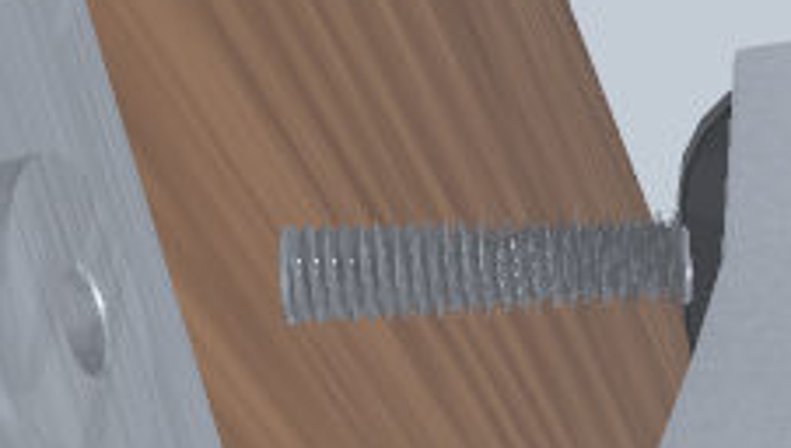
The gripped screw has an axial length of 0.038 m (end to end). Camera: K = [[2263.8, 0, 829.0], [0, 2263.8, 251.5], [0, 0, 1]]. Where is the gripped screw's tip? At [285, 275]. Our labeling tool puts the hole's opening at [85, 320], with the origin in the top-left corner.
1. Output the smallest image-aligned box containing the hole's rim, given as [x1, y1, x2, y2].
[61, 266, 108, 374]
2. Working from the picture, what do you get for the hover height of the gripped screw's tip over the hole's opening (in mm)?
11.9
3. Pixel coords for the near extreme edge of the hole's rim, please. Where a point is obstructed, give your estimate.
[65, 324]
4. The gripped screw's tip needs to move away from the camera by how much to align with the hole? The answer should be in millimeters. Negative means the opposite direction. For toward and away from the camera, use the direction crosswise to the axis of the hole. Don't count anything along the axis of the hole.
-0.1
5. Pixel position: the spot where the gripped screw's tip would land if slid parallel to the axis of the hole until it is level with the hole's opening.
[86, 318]
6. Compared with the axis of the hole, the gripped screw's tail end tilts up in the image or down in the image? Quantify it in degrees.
10° down
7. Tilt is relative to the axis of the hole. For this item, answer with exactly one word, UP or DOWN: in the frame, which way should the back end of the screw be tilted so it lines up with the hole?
UP
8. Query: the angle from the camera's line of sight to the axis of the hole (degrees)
70
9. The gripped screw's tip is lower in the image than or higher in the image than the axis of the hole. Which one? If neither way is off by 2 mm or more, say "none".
none
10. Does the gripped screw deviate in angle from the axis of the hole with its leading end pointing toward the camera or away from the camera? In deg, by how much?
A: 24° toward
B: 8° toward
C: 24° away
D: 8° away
B
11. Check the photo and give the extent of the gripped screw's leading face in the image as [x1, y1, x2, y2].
[278, 226, 292, 325]
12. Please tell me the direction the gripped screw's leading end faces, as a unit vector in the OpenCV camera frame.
[-0.99, 0.04, -0.11]
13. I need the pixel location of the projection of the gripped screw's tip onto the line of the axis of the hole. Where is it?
[285, 277]
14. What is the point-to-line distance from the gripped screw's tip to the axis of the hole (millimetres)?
0.2
